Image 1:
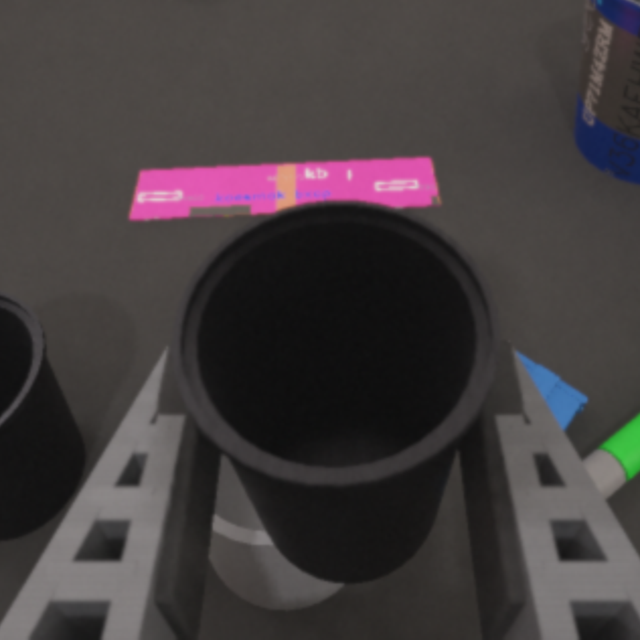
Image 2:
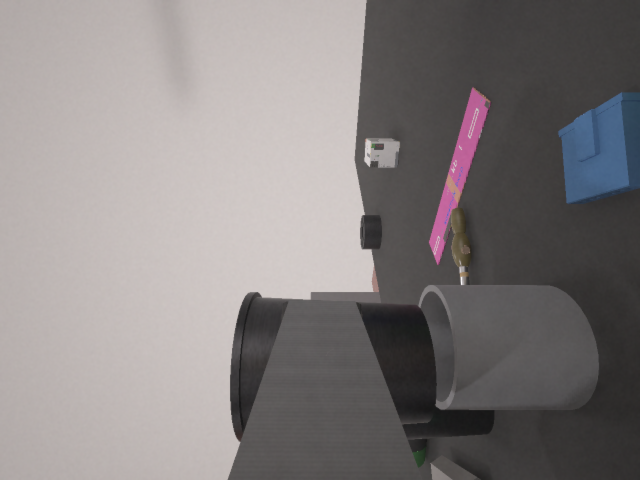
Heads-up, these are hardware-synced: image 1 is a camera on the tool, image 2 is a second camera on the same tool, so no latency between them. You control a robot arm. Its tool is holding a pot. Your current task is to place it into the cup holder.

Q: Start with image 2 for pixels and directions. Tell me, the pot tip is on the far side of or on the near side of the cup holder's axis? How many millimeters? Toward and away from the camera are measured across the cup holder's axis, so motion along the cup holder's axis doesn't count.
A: 18.9 mm to the near side
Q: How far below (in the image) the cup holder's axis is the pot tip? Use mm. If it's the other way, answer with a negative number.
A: 4.8
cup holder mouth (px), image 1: (275, 432)
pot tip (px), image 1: (348, 479)
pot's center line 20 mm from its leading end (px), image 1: (343, 424)
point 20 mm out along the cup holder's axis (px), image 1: (266, 379)
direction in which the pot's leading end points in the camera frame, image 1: [0.04, 0.73, 0.68]
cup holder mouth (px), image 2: (433, 344)
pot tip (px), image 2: (418, 360)
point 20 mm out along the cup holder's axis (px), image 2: (374, 343)
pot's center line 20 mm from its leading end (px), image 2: (347, 360)
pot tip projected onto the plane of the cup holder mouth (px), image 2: (456, 360)
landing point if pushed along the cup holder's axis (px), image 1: (348, 504)
